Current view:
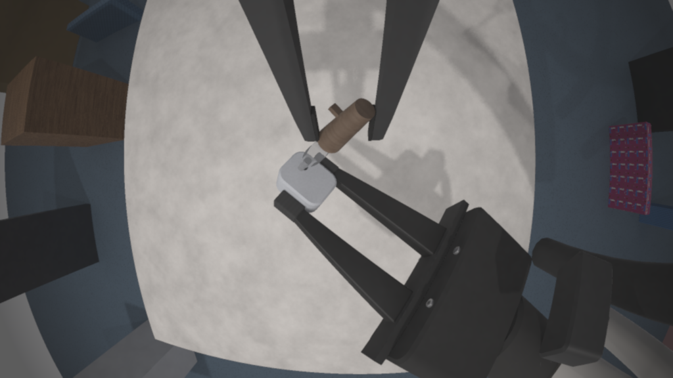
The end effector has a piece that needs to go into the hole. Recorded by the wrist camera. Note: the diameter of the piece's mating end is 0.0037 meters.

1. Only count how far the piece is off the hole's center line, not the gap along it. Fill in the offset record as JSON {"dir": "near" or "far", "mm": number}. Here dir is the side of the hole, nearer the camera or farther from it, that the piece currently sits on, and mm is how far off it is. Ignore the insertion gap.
{"dir": "near", "mm": 1.6}
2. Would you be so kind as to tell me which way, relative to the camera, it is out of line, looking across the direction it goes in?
Toward the camera
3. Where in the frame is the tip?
[300, 167]
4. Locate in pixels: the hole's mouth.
[304, 166]
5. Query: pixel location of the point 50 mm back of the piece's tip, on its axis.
[346, 124]
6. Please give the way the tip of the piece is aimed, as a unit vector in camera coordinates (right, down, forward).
[-0.46, 0.25, 0.85]
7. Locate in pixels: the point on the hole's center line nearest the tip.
[304, 166]
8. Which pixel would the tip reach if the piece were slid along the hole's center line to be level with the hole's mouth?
[300, 168]
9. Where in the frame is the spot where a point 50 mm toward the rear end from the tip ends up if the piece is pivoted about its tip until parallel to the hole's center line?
[323, 114]
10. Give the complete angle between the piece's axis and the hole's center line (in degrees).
11 deg
